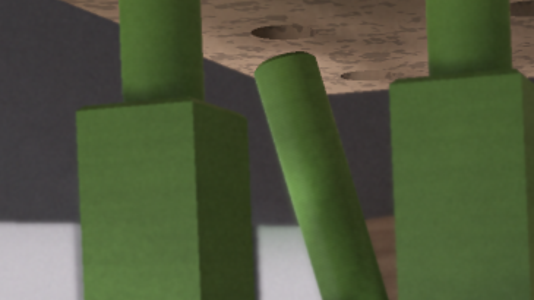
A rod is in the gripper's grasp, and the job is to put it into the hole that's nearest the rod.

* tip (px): [283, 61]
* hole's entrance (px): [284, 32]
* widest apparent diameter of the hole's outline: 67 px
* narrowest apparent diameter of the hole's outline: 15 px
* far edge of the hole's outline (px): [284, 39]
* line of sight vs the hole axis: 77 degrees
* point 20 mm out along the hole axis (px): [291, 213]
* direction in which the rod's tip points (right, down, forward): [-0.29, -0.95, 0.05]
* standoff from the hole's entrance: 3.5 mm
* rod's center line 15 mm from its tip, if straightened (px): [289, 198]
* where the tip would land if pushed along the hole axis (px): [282, 30]

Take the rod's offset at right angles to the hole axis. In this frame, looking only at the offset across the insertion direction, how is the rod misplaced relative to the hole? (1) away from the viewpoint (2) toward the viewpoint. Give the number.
2

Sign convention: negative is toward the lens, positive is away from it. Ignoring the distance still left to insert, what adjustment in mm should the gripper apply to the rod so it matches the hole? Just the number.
1.2

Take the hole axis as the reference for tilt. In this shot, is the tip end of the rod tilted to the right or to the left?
It's tilted to the left.

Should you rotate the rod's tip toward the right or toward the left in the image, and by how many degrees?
Toward the right, 14°

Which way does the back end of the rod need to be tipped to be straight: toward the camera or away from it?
The back end needs to be tipped away from the camera.
